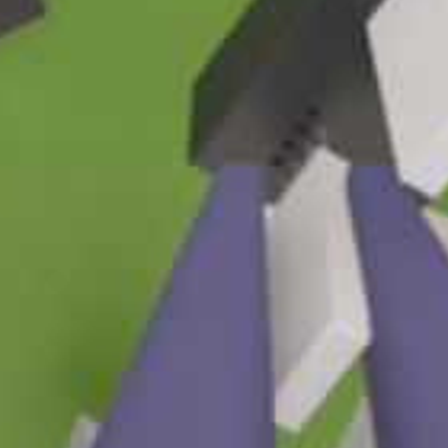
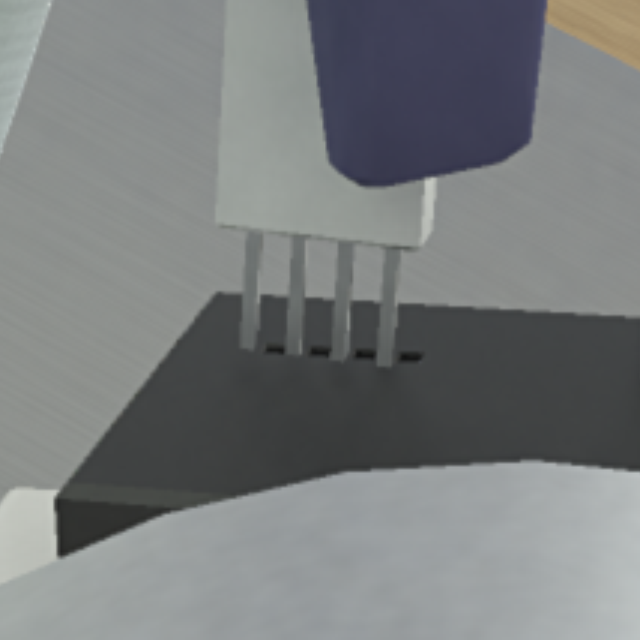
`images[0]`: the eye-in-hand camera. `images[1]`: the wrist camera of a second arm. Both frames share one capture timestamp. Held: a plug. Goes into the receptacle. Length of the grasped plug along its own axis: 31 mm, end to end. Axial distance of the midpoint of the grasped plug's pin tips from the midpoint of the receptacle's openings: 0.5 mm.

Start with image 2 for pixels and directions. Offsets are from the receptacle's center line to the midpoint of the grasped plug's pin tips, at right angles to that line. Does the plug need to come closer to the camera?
No.
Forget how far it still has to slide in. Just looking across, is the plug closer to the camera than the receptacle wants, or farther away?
closer
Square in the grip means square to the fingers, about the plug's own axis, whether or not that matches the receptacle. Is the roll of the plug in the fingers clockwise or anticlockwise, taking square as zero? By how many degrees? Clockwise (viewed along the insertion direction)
Clockwise, 31 degrees
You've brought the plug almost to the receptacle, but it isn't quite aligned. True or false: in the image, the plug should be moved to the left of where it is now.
False
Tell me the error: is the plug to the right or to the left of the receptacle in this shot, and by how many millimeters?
To the left, 1.4 millimeters
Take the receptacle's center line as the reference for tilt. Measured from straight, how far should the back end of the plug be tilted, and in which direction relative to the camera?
3°, toward the camera
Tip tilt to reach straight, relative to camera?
3° away from the camera.
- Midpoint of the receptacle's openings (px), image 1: (295, 138)
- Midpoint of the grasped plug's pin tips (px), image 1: (303, 154)
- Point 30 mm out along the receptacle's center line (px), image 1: (312, 373)
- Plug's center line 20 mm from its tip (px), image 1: (309, 280)
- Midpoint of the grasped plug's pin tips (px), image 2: (316, 355)
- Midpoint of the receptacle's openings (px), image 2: (341, 352)
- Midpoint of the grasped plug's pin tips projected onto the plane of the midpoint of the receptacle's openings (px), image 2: (316, 363)
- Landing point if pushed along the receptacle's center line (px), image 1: (303, 151)
